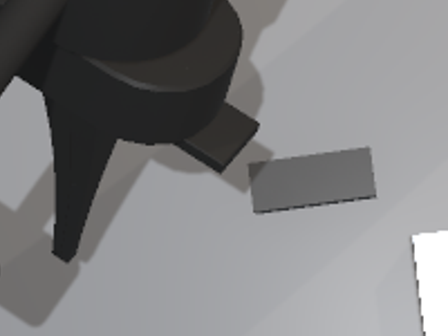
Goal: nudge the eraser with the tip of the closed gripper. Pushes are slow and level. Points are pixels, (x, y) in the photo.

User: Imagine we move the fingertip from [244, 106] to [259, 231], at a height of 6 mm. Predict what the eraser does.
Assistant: It slides, and turns counterclockwise by about 45° (seen from above).
